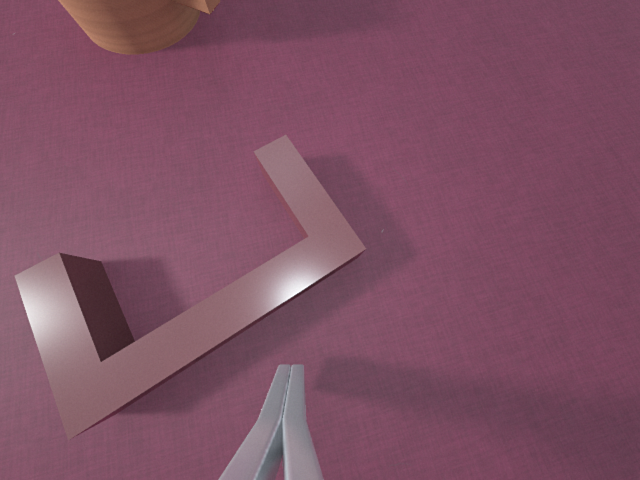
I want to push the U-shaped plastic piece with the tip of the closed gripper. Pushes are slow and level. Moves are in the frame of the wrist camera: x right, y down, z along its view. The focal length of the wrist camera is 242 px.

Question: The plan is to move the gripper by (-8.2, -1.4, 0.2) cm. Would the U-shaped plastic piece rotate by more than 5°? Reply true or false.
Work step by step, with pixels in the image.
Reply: The push goes from (291, 381) to (98, 345).
In the image, it goes mostly left.
The center of mass is at (215, 284).
The push's line passes below the center of mass.
Pushing left, below the center of mass, turns it clockwise.
Answer: true

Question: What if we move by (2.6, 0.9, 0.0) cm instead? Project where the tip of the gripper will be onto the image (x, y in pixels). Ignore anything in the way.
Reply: (353, 402)
